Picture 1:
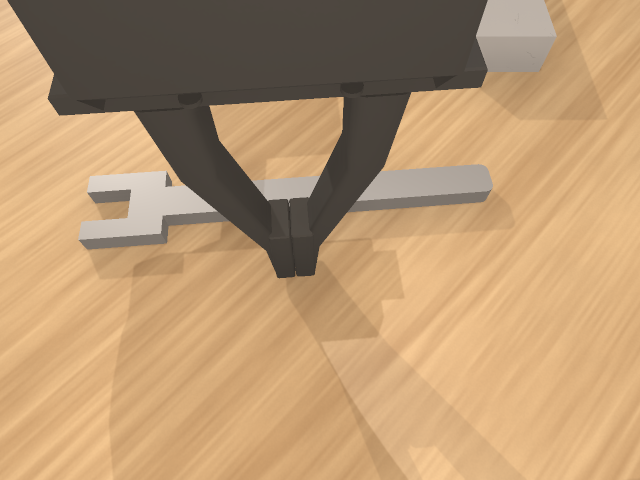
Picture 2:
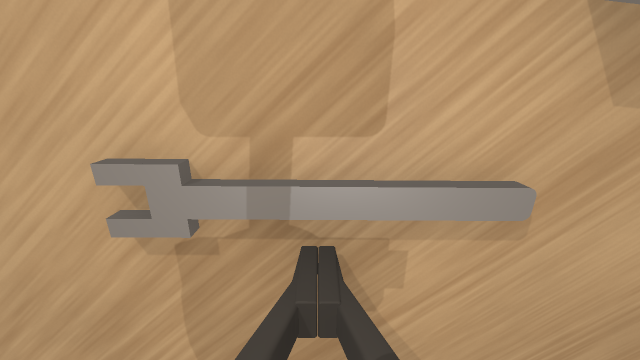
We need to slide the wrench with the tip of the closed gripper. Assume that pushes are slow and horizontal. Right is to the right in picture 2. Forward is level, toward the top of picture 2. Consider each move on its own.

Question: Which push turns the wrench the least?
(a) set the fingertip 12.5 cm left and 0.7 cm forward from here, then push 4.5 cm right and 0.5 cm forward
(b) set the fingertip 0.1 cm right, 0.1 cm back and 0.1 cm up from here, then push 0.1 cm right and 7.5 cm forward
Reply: (a)

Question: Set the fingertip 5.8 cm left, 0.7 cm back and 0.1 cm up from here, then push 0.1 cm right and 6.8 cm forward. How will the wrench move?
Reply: It slides, and turns clockwise by about 30° (seen from above).

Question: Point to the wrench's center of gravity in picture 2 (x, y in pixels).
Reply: (299, 199)

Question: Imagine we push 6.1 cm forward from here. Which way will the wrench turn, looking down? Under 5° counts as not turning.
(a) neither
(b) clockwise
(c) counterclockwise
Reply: c

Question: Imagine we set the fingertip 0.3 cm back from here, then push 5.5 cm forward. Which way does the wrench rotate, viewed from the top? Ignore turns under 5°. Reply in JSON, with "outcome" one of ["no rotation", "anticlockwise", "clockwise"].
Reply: {"outcome": "anticlockwise"}

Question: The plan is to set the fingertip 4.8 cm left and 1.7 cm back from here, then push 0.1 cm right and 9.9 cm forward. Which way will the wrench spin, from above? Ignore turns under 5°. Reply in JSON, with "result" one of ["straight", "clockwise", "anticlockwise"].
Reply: {"result": "clockwise"}

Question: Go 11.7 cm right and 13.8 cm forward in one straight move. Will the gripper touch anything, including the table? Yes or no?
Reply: Yes

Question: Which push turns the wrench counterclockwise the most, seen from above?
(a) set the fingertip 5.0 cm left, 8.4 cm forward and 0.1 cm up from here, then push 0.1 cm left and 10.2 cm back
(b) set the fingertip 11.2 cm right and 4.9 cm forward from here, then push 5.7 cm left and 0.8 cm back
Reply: (a)

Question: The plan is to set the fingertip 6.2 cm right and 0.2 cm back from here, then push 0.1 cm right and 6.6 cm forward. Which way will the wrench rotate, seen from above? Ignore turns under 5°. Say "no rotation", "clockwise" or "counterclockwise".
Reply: counterclockwise
